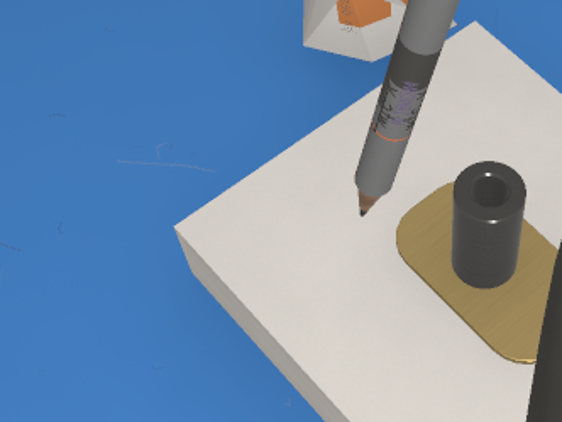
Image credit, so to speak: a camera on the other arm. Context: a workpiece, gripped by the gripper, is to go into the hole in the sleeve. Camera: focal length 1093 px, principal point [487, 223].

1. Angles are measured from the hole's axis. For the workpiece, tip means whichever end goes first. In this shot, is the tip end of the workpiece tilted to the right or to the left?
It's tilted to the left.
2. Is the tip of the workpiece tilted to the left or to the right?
The tip is tilted to the left.
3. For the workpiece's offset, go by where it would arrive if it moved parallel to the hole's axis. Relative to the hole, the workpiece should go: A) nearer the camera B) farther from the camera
B
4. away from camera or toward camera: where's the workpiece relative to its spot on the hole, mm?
toward camera, 8.5 mm
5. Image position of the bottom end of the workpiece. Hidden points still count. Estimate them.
[361, 215]
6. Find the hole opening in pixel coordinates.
[489, 190]
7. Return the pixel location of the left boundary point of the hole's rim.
[471, 190]
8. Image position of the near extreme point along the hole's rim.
[490, 206]
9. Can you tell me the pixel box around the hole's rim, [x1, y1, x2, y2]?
[471, 174, 508, 206]
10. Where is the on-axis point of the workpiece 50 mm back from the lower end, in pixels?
[403, 91]
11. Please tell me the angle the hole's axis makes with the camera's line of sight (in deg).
33 degrees
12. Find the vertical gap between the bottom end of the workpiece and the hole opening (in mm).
2.9 mm
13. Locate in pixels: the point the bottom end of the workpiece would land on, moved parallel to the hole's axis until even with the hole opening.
[362, 221]
